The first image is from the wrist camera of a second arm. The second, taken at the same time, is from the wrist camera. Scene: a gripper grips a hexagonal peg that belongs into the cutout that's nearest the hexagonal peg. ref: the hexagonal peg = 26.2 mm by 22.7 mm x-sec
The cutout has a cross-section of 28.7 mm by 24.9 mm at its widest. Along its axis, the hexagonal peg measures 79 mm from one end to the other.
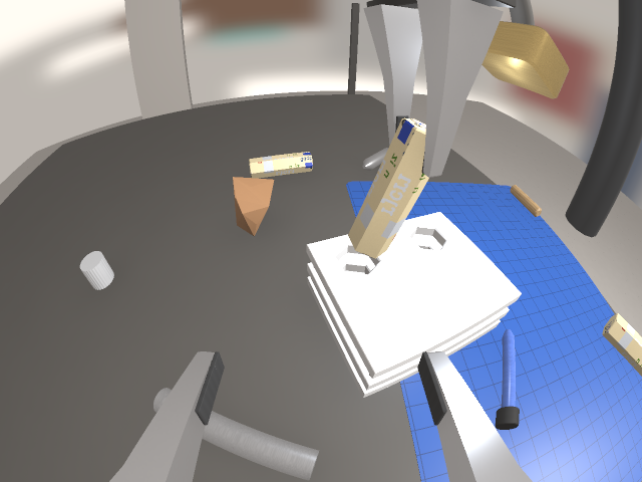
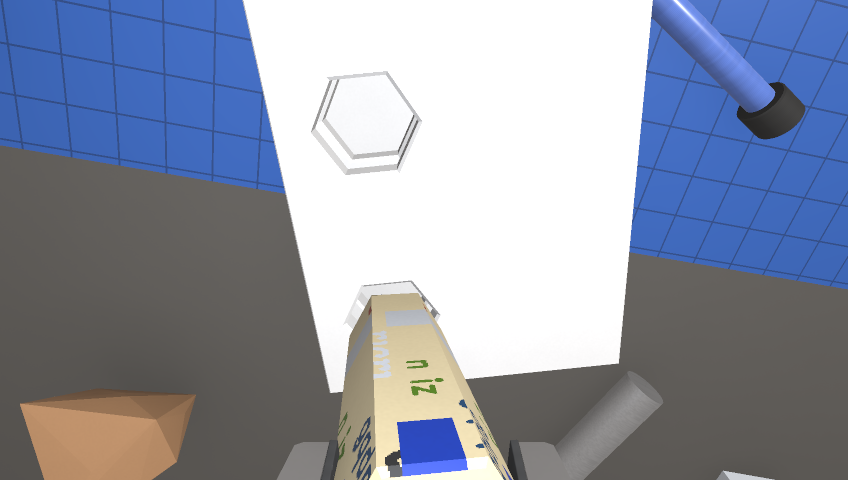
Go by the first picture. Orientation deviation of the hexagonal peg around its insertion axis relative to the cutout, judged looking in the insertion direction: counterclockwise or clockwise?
clockwise

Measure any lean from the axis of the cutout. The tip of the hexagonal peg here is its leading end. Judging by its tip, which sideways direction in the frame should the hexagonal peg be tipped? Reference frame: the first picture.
Right

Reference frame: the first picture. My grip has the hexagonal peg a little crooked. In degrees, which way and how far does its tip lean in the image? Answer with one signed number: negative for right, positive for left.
15.7°

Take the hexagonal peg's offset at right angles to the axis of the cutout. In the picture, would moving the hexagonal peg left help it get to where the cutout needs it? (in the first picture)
Yes

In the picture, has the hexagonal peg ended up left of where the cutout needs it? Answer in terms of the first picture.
No
